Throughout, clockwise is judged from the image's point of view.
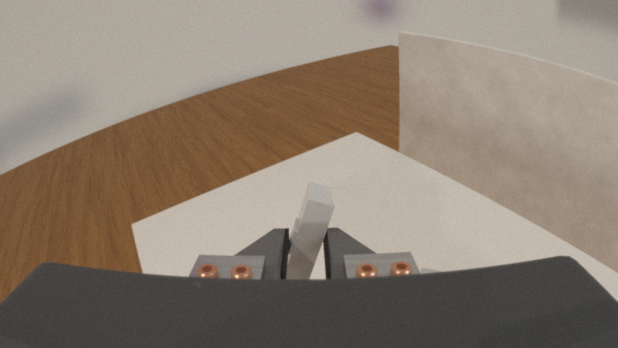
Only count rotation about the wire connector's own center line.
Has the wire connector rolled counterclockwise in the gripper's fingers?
No

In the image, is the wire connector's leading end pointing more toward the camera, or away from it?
Away

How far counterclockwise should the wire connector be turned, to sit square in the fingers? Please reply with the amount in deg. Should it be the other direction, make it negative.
17
